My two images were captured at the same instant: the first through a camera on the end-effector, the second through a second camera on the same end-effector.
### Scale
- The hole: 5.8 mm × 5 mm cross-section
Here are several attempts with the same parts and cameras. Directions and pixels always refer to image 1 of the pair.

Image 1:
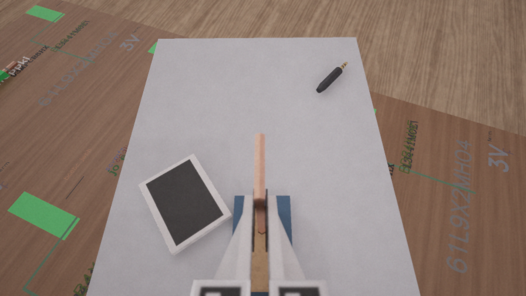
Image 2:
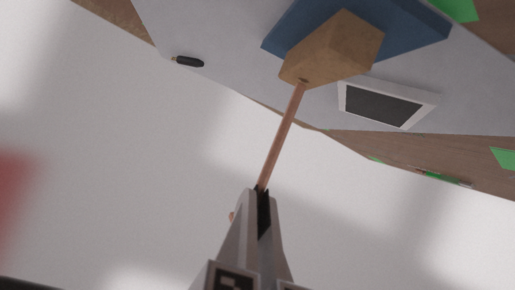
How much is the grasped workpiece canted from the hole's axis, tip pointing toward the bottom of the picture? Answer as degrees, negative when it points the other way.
0
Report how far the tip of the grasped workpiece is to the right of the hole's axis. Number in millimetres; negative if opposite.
0
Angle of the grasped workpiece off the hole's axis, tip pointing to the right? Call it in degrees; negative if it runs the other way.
0
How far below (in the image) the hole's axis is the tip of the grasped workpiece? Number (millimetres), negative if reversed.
0
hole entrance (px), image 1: [262, 230]
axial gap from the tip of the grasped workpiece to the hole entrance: 2 mm

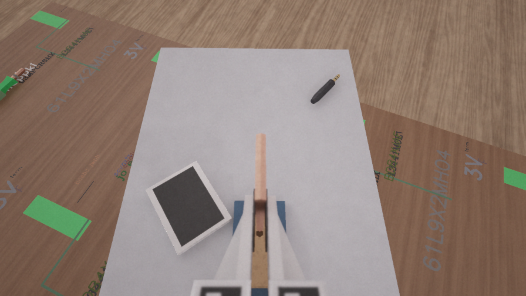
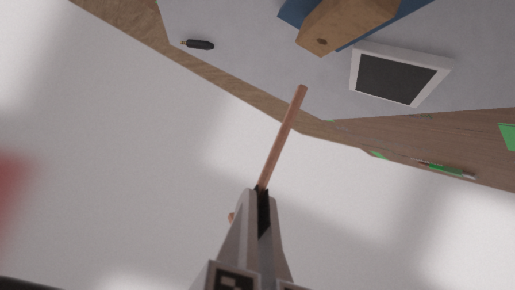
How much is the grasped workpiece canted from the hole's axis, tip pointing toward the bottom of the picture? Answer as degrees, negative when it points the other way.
0
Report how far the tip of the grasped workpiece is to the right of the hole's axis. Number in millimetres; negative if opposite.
0
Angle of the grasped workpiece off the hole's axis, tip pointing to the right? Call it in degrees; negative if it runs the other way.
0
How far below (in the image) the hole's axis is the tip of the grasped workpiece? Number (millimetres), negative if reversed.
0
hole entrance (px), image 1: [259, 233]
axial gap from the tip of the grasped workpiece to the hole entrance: 23 mm

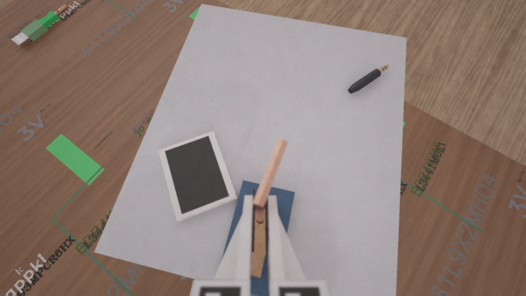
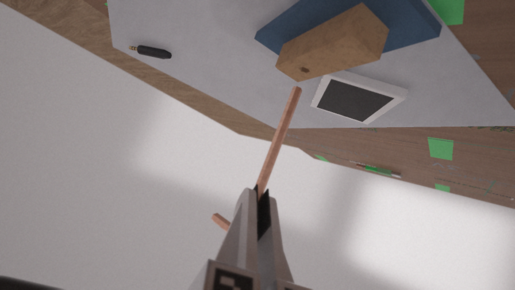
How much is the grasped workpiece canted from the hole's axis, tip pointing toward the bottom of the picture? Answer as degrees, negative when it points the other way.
0
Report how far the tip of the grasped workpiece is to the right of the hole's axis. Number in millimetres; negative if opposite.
0
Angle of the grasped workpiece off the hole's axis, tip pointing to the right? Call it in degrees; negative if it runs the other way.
-1
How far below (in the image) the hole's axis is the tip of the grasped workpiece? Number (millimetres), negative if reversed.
0
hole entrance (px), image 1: [260, 219]
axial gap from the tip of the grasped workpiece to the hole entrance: 10 mm

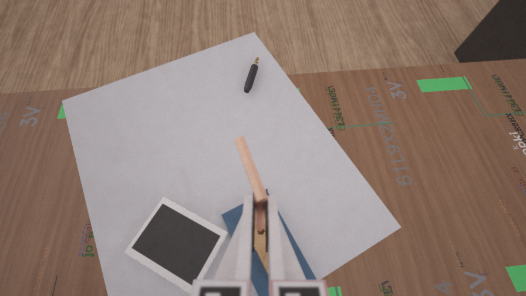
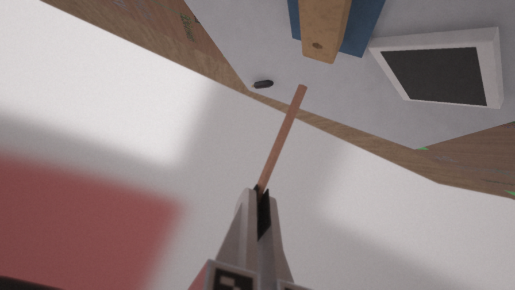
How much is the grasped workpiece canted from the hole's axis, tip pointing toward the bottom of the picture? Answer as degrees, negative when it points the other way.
0
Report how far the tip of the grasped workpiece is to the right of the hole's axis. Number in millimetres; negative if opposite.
-1
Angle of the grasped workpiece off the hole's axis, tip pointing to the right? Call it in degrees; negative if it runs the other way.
0
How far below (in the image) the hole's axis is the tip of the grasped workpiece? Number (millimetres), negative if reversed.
+1
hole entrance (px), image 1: [261, 230]
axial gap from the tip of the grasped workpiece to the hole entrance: 21 mm

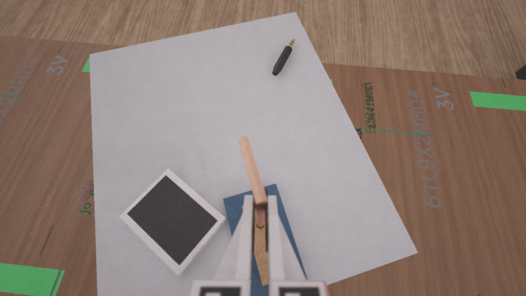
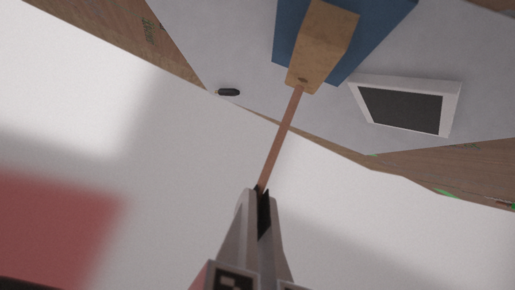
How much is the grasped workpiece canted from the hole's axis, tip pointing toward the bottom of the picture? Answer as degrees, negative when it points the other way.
0
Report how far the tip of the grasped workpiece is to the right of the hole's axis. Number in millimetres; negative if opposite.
0
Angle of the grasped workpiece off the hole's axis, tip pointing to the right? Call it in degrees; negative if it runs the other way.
0
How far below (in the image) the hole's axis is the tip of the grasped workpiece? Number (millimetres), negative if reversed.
0
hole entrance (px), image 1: [260, 224]
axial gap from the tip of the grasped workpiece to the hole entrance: 3 mm
